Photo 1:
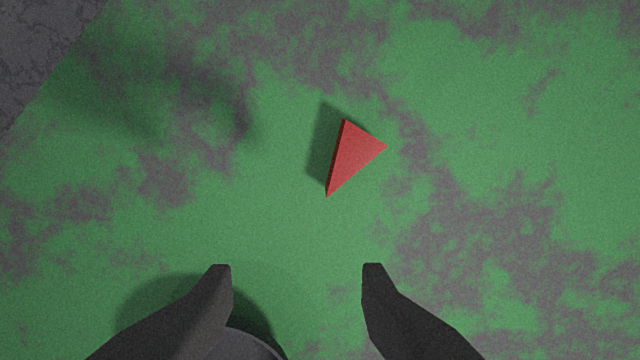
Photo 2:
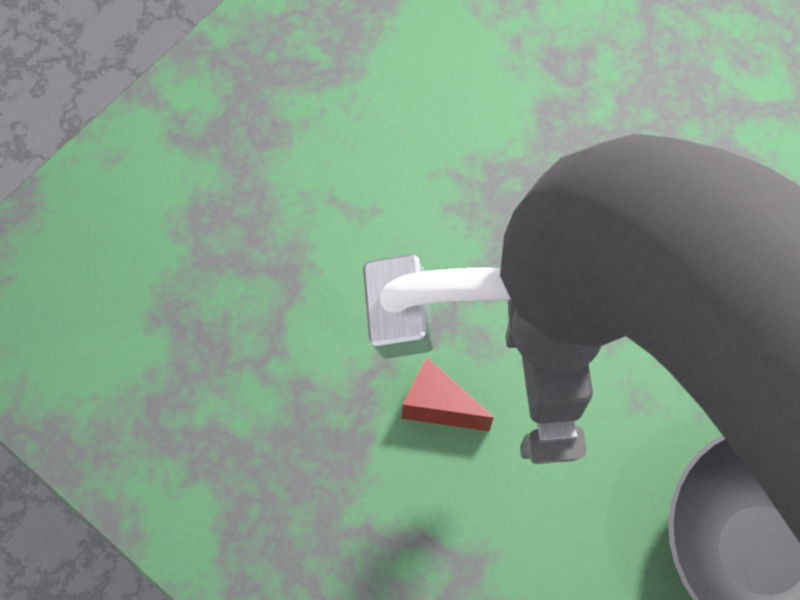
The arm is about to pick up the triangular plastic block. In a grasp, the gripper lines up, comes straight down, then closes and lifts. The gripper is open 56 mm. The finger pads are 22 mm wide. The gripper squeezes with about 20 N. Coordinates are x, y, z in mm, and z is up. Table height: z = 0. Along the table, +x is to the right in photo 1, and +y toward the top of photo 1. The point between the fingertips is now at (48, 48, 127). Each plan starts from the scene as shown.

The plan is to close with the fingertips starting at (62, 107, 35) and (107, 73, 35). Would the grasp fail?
Yes

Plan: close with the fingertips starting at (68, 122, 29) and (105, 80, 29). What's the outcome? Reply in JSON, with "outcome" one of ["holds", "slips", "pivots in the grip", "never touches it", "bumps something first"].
{"outcome": "holds"}

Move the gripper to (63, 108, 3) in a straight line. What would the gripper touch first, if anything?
The triangular plastic block

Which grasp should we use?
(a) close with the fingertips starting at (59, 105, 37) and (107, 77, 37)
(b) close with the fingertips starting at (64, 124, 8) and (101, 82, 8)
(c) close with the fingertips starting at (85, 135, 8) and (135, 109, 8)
(b)

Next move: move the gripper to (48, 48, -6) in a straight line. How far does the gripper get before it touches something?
About 128 mm

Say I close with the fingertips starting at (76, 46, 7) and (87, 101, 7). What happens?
A finger hits the triangular plastic block on the way in.

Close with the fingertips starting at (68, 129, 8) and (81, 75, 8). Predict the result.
A finger hits the triangular plastic block on the way in.
